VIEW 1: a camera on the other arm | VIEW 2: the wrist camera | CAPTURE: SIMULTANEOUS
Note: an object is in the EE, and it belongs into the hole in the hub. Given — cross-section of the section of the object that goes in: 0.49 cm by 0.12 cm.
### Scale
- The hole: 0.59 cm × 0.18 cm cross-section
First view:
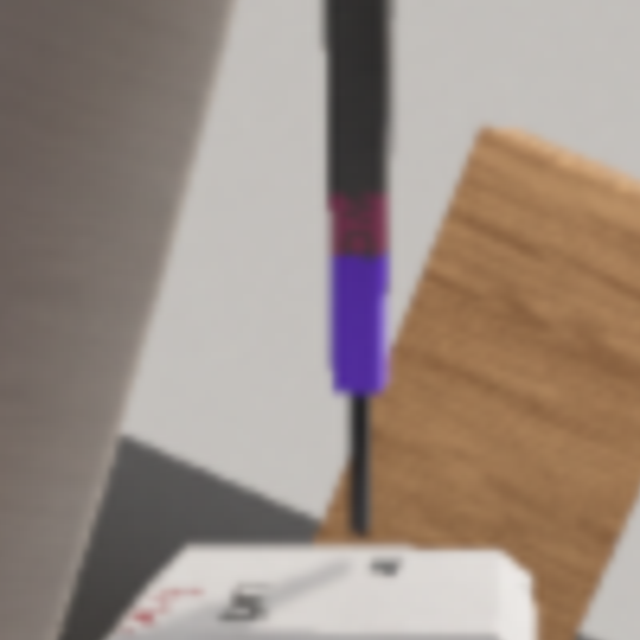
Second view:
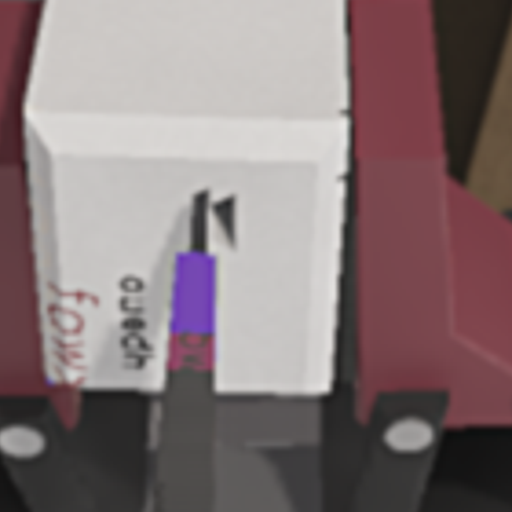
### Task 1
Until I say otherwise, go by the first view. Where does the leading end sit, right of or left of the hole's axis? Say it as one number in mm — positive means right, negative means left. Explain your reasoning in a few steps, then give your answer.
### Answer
Leading end at (359, 530), hole at (383, 566)
Gap along the axis ≈ 1.7 mm
Pushed straight in, it lands at (359, 558)
Its miss has a component of 24.4 px left
Scale that way ≈ 16.37 px/mm
Offset = 24.4 / 16.37 = 1.5 mm
=> -1.5

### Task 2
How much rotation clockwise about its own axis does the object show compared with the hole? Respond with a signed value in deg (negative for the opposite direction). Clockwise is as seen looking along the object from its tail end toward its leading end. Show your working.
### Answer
Across its leading end, its midline runs from (349, 530) to (369, 530)
Matched to the hole, that would run from (349, 530) to (369, 530)
So it's rolled about 0°
=> 0

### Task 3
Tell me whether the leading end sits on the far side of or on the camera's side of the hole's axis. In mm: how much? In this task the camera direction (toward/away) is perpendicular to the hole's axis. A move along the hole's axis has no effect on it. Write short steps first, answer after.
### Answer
The first view: leading end at (359, 530), hole at (383, 566)
The second view: leading end at (201, 210), hole at (223, 222)
Let g be the gap along the axis, d the offset away from the first view's camera, and s the offset to the right in the first view
s ≈ -1.5 mm
In the first view it looks 2.2 mm out along the axis: 0.98 g + 0.18 d = 2.2
In the second view it looks -0.8 mm out along the axis: 0.67 g - 0.74 d - 0.06 s = -0.8
Solving: g = 1.7 mm, d = 2.8 mm
=> 2.8 mm to the far side
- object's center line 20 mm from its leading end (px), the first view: (360, 194)
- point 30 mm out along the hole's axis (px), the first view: (386, 46)
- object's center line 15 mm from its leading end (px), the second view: (193, 358)
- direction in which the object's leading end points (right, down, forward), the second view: [-0.08, -0.60, 0.80]
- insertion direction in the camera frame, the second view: [-0.08, -0.60, 0.80]
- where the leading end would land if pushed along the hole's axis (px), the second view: (201, 195)
